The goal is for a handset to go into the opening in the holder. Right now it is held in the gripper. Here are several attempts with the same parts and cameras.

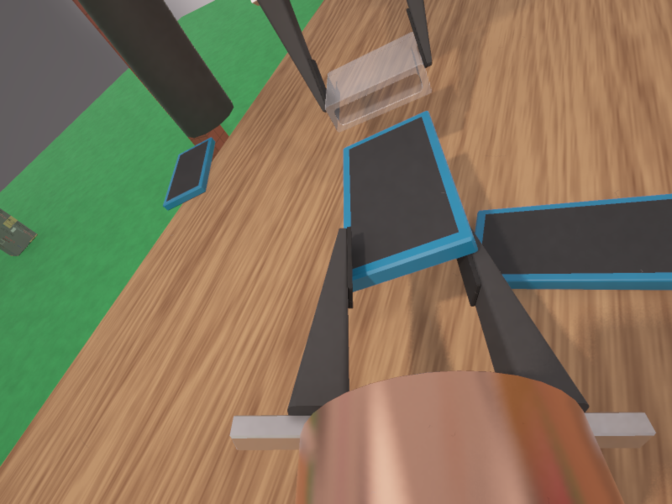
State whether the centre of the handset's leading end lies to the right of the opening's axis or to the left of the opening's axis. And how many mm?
3.0 mm right

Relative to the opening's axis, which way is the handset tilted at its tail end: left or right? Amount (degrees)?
1 degree right

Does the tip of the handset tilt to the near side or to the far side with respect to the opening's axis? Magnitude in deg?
5 degrees to the far side

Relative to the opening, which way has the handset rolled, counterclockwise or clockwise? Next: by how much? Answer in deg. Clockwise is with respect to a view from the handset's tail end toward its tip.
1 degree counterclockwise

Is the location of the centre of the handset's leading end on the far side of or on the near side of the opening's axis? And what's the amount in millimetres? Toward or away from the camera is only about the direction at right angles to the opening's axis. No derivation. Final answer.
5.0 mm to the far side
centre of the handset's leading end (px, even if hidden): (386, 135)
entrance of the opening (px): (377, 100)
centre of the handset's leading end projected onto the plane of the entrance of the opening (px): (383, 107)
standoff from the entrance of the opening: 30.7 mm

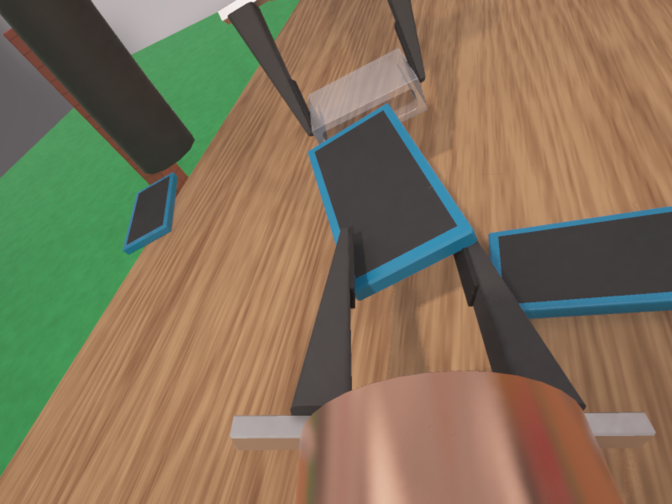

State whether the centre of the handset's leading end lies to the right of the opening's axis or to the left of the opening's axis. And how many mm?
12.4 mm left

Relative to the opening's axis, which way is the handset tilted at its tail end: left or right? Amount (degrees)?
6 degrees right

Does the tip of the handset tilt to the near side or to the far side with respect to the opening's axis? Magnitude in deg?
3 degrees to the near side

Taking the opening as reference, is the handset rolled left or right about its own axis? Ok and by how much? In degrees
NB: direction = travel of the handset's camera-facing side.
3 degrees left

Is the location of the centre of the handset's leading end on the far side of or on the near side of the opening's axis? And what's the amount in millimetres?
1.7 mm to the far side
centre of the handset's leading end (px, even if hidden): (349, 132)
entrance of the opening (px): (369, 120)
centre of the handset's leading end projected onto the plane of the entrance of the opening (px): (348, 130)
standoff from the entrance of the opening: 2.5 mm

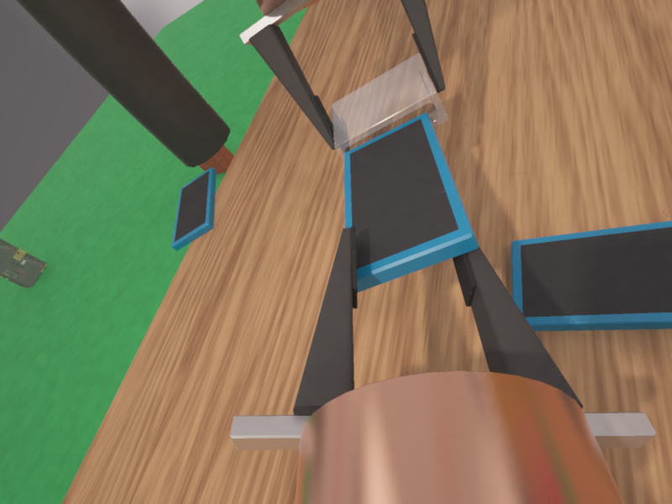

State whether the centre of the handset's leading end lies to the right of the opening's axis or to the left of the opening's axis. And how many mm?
2.6 mm left

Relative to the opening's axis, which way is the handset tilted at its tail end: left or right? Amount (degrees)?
1 degree left

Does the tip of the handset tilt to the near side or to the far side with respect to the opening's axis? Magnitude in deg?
8 degrees to the far side

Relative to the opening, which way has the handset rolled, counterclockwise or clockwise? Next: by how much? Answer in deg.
2 degrees clockwise

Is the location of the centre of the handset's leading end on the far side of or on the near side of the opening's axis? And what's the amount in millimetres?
1.7 mm to the far side
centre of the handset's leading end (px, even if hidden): (386, 138)
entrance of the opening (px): (390, 134)
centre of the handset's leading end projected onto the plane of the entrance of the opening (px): (386, 138)
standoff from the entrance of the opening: 0.8 mm

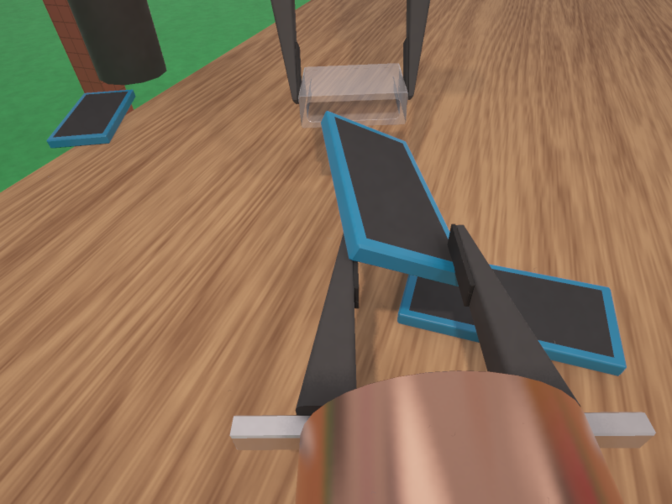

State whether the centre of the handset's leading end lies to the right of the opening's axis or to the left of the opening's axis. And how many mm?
5.7 mm right

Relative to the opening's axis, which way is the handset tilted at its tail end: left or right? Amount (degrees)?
8 degrees right

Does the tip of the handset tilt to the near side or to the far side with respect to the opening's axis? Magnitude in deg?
2 degrees to the near side

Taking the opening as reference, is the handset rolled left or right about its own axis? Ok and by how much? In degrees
28 degrees right

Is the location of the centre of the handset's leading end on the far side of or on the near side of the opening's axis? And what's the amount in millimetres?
4.5 mm to the far side
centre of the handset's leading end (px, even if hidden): (364, 132)
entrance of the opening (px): (353, 110)
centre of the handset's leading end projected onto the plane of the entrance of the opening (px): (363, 117)
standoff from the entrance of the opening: 18.7 mm

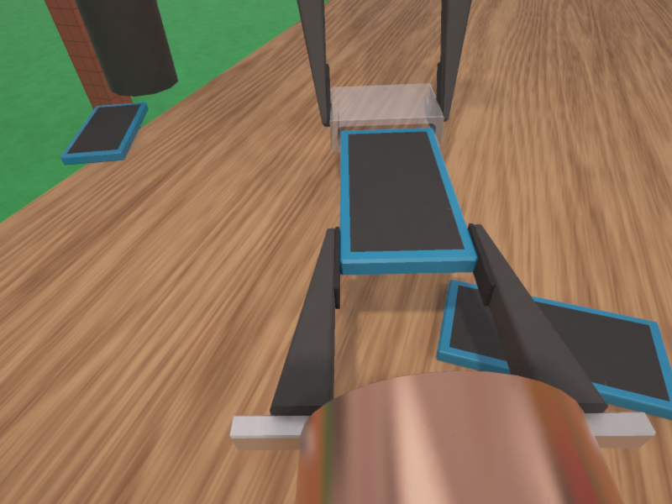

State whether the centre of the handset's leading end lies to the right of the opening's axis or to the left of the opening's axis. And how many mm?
0.0 mm

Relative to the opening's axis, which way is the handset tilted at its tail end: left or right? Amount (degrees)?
0 degrees

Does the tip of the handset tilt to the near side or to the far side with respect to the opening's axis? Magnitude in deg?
0 degrees

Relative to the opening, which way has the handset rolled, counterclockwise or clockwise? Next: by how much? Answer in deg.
0 degrees

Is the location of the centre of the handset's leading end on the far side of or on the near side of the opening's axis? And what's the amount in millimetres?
0.0 mm
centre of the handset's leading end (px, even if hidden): (386, 135)
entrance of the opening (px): (386, 135)
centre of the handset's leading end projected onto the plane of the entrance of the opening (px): (386, 135)
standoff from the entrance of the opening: 0.1 mm

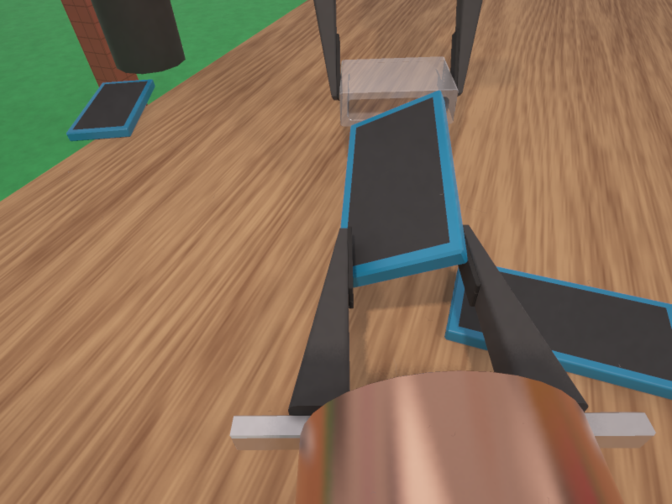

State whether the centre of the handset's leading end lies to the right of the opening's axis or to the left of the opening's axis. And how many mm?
1.2 mm left

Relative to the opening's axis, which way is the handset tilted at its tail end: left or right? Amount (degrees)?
4 degrees left

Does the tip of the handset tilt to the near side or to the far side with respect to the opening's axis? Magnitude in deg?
6 degrees to the near side

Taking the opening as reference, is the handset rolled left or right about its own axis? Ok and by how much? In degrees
25 degrees left

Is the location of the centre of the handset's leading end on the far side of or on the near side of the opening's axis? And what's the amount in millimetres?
0.3 mm to the far side
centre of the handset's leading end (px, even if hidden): (395, 113)
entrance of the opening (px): (397, 108)
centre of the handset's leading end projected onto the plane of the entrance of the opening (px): (395, 109)
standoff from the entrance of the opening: 4.4 mm

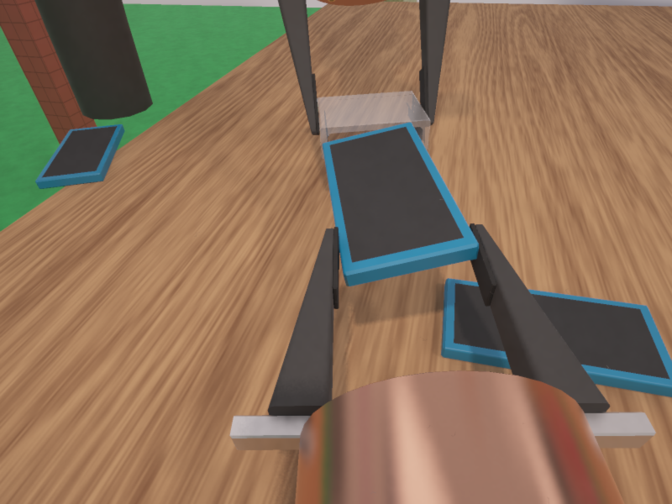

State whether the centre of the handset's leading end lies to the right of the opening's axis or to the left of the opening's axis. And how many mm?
3.9 mm left

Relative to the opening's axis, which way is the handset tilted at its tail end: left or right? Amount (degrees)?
1 degree right

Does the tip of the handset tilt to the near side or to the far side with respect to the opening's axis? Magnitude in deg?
2 degrees to the near side

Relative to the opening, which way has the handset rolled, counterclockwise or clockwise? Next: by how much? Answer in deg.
9 degrees counterclockwise

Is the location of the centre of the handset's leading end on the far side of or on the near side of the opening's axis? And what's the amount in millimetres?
4.0 mm to the near side
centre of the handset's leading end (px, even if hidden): (367, 138)
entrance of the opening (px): (375, 140)
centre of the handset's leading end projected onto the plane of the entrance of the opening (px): (366, 136)
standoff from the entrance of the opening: 2.6 mm

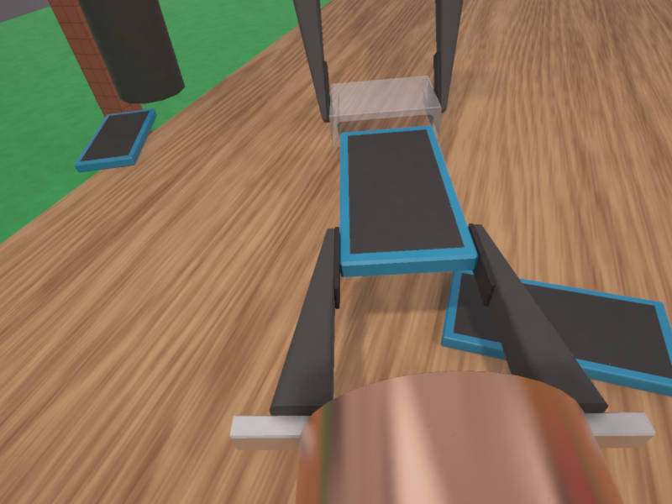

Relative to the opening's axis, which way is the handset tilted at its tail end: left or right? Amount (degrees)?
0 degrees

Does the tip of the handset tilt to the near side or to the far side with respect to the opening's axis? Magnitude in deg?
0 degrees

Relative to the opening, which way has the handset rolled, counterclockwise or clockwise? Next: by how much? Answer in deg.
0 degrees

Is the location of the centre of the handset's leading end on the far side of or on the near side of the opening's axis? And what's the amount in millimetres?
0.8 mm to the far side
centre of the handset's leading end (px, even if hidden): (386, 135)
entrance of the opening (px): (385, 128)
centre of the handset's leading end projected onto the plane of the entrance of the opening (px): (385, 129)
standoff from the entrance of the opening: 6.8 mm
